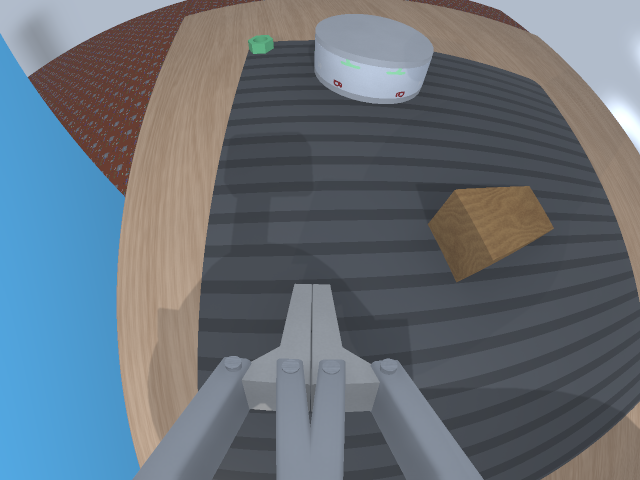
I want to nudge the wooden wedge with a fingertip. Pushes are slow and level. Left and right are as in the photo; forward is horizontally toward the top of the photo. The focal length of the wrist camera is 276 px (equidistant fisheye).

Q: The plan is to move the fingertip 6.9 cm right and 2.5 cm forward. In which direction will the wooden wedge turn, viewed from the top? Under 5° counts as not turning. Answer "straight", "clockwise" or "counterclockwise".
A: straight
